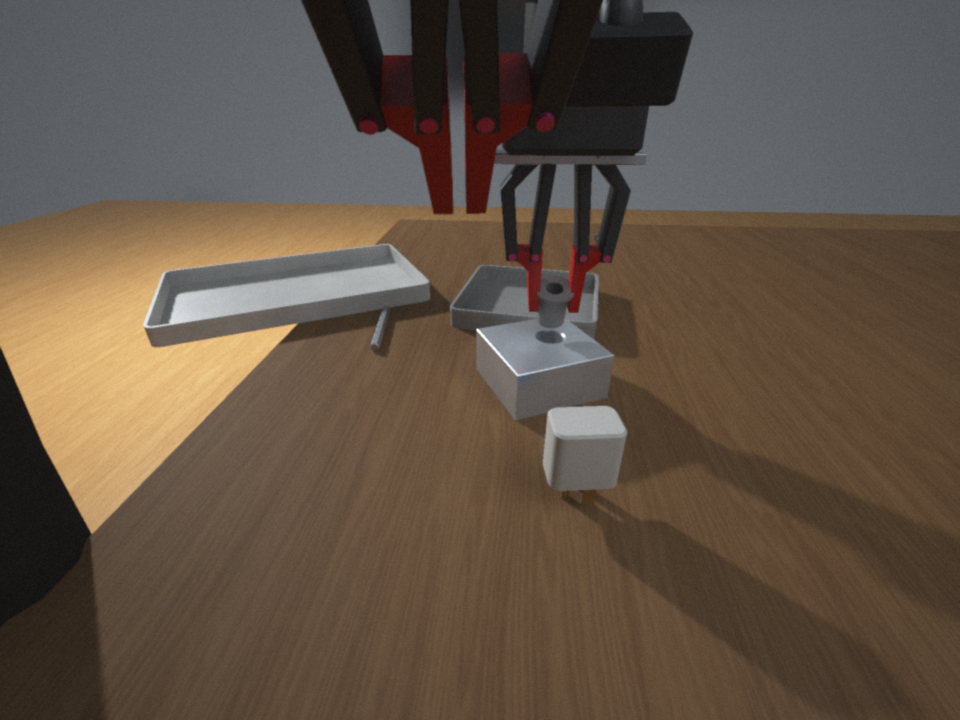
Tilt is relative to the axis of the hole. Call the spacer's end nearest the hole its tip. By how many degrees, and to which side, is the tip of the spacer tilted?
2.3° to the left
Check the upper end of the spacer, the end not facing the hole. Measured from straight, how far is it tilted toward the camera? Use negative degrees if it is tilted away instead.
19.0°
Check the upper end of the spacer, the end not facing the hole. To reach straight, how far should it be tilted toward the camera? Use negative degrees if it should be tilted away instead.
-19.0°
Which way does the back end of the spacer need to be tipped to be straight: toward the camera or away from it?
The back end needs to be tipped away from the camera.
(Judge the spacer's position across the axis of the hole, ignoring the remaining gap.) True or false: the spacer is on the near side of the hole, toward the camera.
False
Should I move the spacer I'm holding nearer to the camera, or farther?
I should move it nearer.
